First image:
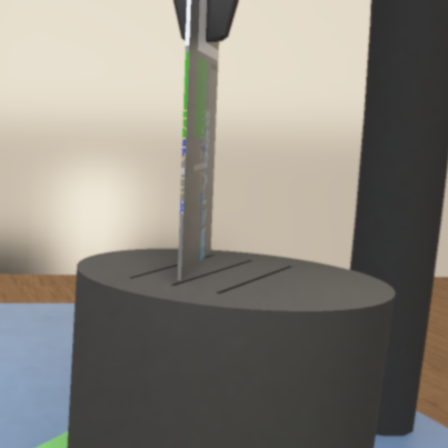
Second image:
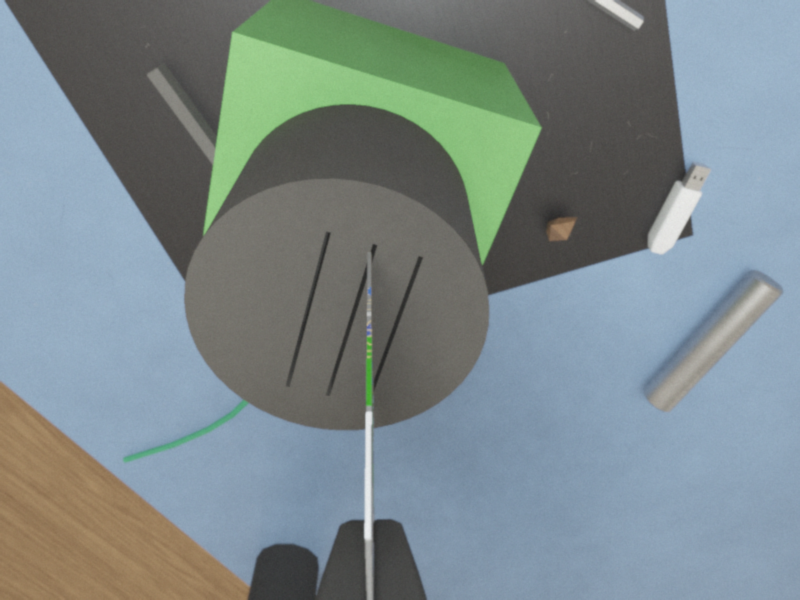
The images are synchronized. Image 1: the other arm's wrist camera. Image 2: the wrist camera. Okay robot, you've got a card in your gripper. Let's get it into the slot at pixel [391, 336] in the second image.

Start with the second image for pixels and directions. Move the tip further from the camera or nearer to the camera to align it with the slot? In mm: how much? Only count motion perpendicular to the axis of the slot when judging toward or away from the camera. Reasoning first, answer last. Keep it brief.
The second image: tip at [370, 335], slot at [391, 336]
The first image: tip at [195, 264], slot at [176, 265]
Let g be the gap along the axis, d the offset away from the second image's camera, and s the offset to the right in the second image
s ≈ -5.9 mm
In the second image it looks -0.1 mm out along the axis: 0.6 g + 0.8 d + 0.02 s = -0.1
In the first image it looks 0.7 mm out along the axis: 0.98 g + 0.17 d + 0.04 s = 0.7
Solving: g = 1.1 mm, d = -0.8 mm
=> further, 0.8 mm
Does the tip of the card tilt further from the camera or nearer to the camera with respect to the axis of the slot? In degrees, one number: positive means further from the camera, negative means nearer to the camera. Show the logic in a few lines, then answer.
If it were straight, the card would be seen about 37° from end-on
It's seen about 36° from end-on
Its rear end leans 37 - 36 = 1° nearer to the camera, so its tip points further from the camera
=> +1
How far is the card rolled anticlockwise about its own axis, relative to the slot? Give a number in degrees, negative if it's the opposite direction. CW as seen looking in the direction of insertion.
+16
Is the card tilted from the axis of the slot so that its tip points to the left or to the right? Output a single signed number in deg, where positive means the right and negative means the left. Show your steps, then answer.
Tip at [370, 335]
50 mm back along its center line: [370, 473]
If it were straight, that would be at [360, 473]
The difference has a component of 10.3 px to the right
At about 4.65 px/mm, that's 10.3 / 4.65 = 2.2 mm
Its rear end leans asin(2.2 / 50) = 3° that way, so its tip points to the left
=> -3
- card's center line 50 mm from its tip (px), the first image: [202, 89]
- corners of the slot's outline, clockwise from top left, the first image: [129, 277], [211, 254], [215, 255], [134, 277]
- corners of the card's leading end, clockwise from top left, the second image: [367, 256], [371, 256], [373, 403], [370, 403]
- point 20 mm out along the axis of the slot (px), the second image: [390, 382]
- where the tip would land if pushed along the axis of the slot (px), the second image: [371, 333]
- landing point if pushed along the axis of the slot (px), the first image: [195, 268]
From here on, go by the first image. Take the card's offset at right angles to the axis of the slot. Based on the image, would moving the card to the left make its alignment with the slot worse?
No
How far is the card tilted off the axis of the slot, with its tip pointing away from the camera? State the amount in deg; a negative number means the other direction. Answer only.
0
